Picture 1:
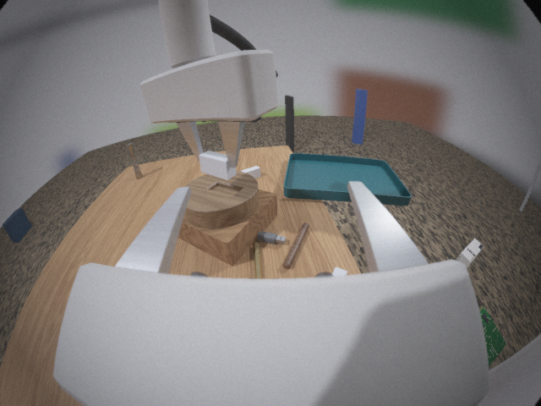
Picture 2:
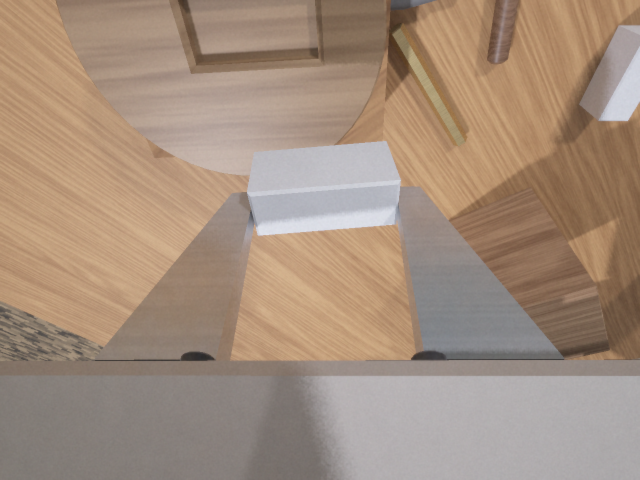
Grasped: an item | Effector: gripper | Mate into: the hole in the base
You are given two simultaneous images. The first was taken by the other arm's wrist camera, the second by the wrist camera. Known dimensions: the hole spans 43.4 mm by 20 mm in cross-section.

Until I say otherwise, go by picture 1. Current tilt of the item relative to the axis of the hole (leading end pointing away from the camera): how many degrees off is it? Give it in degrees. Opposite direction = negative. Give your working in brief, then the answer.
If it were straight, the item would be seen about 66° from end-on
It's seen about 63° from end-on
Its back end leans 66 - 63 = 3° closer to the camera, so its leading end points farther from the camera
Answer: 3
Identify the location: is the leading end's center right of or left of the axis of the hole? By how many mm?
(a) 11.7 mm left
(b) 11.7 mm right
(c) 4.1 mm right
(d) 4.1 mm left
d
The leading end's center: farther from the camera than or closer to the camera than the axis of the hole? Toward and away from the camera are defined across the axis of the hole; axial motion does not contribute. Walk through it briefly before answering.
Picture 1: leading end at (218, 173), hole at (224, 187)
Picture 2: leading end at (321, 166), hole at (250, 31)
Let g be the gap along the axis, d the offset away from picture 1's camera, and s the offset to the right in picture 1
s ≈ -4.1 mm
In picture 1 it looks 16.2 mm out along the axis: 0.88 g + 0.47 d = 16.2
In picture 2 it looks 36.3 mm across the axis (right is positive): -1.0 d = 36.3
Solving: g = 37.8 mm, d = -36.3 mm
Answer: closer
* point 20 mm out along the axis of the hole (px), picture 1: (222, 174)
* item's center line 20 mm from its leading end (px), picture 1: (216, 156)
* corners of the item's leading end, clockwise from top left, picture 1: (202, 172), (210, 167), (235, 175), (227, 180)
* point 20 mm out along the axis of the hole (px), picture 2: (237, 50)
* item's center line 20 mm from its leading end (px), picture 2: (325, 208)
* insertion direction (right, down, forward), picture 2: [0.03, -0.69, 0.73]
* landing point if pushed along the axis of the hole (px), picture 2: (324, 112)
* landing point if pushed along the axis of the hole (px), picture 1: (223, 203)
